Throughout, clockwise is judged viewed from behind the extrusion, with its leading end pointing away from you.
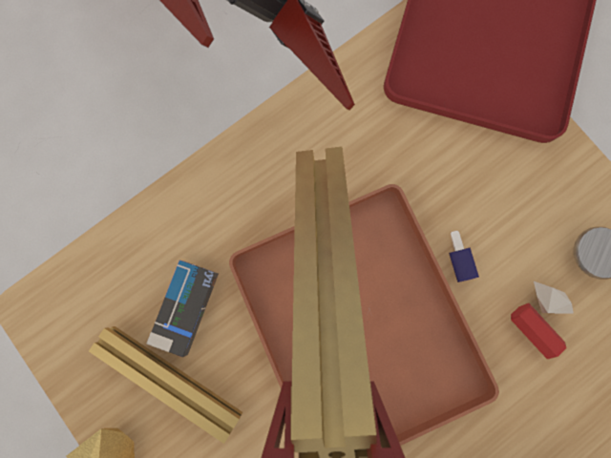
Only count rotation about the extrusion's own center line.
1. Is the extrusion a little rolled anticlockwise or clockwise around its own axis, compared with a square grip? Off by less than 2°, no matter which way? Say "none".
Anticlockwise

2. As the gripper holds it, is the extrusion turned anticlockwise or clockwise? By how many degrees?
Anticlockwise, 8°
